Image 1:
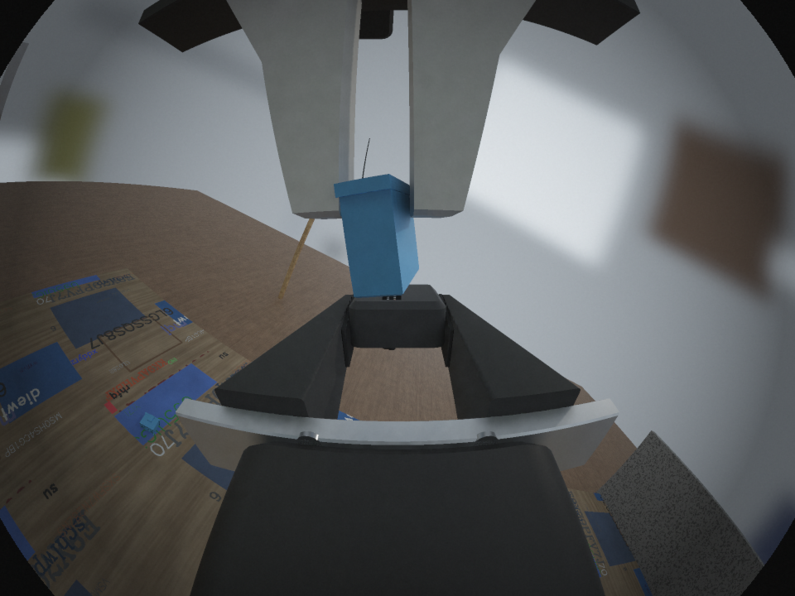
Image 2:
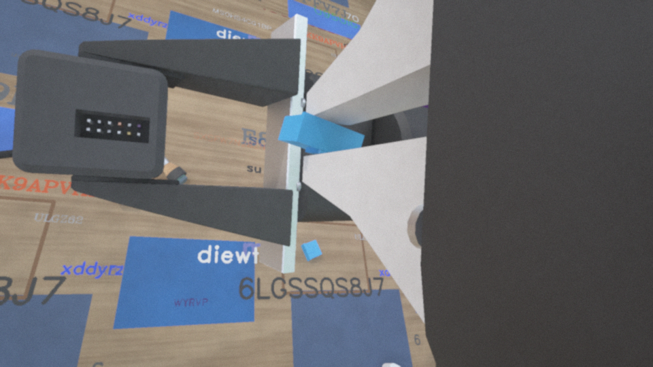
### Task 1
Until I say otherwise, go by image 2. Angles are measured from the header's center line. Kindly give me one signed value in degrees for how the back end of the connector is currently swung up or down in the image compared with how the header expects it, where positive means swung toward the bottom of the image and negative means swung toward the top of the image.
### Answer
+7°
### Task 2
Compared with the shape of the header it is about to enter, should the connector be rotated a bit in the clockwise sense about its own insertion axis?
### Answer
No
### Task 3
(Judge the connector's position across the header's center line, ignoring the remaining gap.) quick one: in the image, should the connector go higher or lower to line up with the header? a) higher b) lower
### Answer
a
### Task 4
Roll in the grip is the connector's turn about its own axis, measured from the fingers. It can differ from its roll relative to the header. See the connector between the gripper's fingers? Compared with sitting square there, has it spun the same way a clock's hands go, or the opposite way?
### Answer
It has spun the same way as a clock's hands, by 12°.
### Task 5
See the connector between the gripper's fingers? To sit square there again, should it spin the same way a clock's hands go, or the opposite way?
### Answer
It should spin the opposite way to a clock's hands, by 12°.
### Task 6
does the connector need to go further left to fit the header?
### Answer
yes
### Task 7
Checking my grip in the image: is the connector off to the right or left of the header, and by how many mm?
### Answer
Right, 54 mm
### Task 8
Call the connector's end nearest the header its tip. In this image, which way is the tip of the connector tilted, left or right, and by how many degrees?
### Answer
Left, 3 degrees
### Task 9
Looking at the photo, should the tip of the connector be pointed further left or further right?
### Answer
It should be pointed further right.
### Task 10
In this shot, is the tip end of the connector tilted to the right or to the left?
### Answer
It's tilted to the left.
